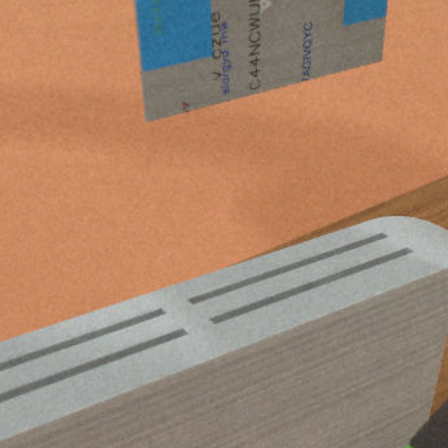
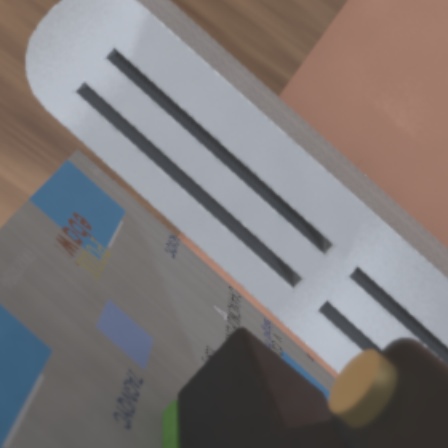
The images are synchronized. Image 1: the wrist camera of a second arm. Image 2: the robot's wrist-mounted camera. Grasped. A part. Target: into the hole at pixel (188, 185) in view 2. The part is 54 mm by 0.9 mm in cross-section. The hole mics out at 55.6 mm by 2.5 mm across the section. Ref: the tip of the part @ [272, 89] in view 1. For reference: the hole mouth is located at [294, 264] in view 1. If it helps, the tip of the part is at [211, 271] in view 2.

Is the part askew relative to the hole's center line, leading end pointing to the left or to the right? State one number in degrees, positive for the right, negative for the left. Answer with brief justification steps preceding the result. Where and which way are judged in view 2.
Leading end at [211, 271]
30 mm back along its center line: [202, 344]
If it were straight, that would be at [195, 338]
The difference has a component of 6.8 px to the right
At about 8.34 px/mm, that's 6.8 / 8.34 = 0.8 mm
Its tail end leans asin(0.8 / 30) = 2° that way, so its leading end points to the left
So: -2
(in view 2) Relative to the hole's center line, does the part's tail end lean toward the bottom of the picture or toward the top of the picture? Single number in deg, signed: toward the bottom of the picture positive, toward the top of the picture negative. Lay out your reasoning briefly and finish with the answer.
Leading end at [211, 271]
30 mm back along its center line: [202, 344]
If it were straight, that would be at [195, 338]
The difference has a component of 5.8 px toward the bottom of the picture
At about 8.31 px/mm, that's 5.8 / 8.31 = 0.7 mm
Its tail end leans asin(0.7 / 30) = 1° that way, so its leading end points toward the top of the picture
So: +1
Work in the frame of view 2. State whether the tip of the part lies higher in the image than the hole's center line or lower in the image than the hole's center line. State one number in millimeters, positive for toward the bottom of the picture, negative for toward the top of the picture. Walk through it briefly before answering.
Leading end at [211, 271], hole at [188, 185]
Gap along the axis ≈ 41.0 mm
Pushed straight in, it lands at [225, 213]
Its miss has a component of 27.7 px toward the bottom of the picture
Scale that way ≈ 5.27 px/mm
Offset = 27.7 / 5.27 = 5.3 mm
So: +5.3
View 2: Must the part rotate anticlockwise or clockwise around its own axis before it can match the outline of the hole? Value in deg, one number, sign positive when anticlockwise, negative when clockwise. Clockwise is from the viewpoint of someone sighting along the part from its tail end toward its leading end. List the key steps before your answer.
Across its leading end, its midline runs from [83, 157] to [339, 385]
Matched to the hole, that would run from [83, 157] to [339, 385]
So it's rolled about 0°
So: 0
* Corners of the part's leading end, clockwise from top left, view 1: [152, 119], [373, 61], [376, 62], [154, 120]
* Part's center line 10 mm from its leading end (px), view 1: [272, 33]
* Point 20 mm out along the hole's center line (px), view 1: [300, 181]
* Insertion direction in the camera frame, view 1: [-0.01, 0.78, 0.63]
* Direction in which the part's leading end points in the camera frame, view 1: [0.02, 0.77, 0.64]
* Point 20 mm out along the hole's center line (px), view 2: [177, 206]
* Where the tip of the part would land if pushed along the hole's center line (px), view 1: [265, 276]
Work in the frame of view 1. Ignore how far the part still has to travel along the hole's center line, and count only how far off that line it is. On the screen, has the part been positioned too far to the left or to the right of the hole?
It has been positioned too far to the left.
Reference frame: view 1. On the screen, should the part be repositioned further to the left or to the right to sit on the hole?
It should be repositioned further to the right.
